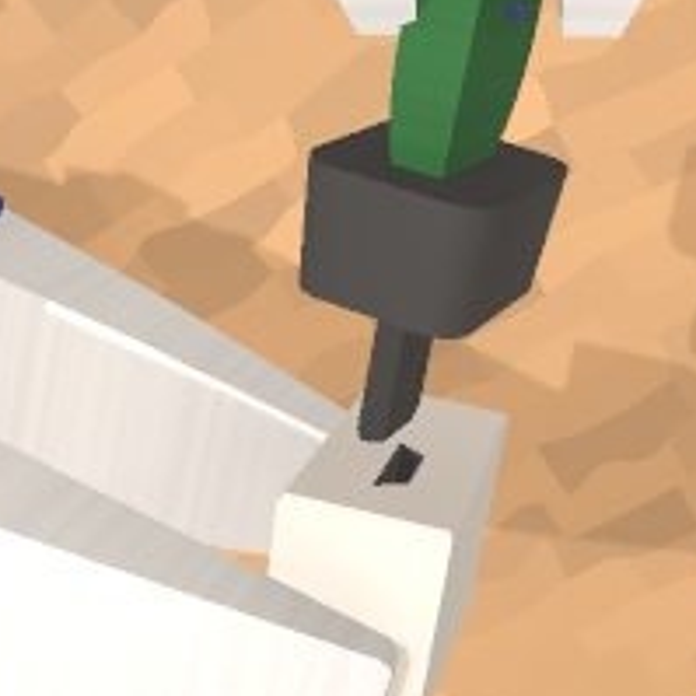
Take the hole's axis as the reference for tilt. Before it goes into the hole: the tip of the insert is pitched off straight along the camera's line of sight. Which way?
Away from the lens
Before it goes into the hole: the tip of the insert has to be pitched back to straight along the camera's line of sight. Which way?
Toward the lens
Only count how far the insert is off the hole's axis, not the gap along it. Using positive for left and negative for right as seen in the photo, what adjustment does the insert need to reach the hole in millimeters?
-2.1 mm
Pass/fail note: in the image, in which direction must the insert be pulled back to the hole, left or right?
Right
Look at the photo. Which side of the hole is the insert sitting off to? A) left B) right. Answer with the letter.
A
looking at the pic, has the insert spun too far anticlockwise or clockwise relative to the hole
clockwise
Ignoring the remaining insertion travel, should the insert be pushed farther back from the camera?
Yes.
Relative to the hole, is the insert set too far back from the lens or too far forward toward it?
Too far forward toward the lens, 4.7 mm.
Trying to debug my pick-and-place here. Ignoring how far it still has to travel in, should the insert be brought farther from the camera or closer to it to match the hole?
Farther
